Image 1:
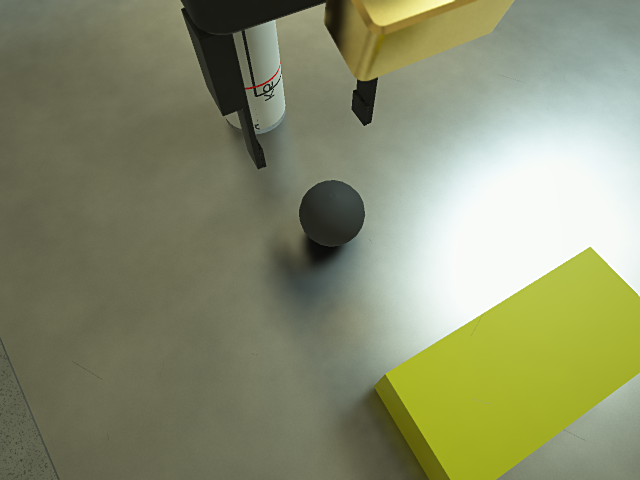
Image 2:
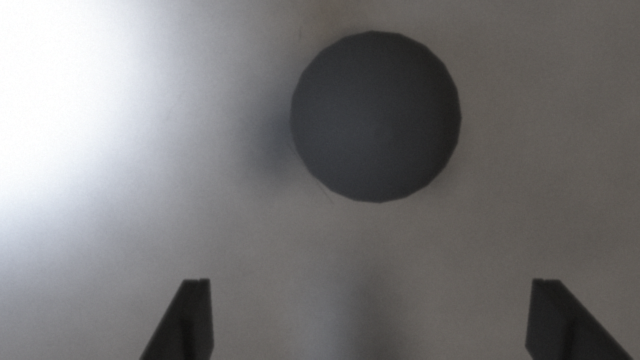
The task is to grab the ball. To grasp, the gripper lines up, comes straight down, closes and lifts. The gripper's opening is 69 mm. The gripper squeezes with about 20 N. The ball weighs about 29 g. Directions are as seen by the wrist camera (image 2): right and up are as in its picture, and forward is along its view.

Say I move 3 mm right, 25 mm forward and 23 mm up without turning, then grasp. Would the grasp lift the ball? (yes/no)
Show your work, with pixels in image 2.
Open fingertips: (244, 203) and (504, 202)
Their height above the table: 30 mm
Way in: clear.
The fingers overlap it by 11 mm from their tips.
They meet a corner or a slope.
That's too steep for friction to hold.
Answer: no
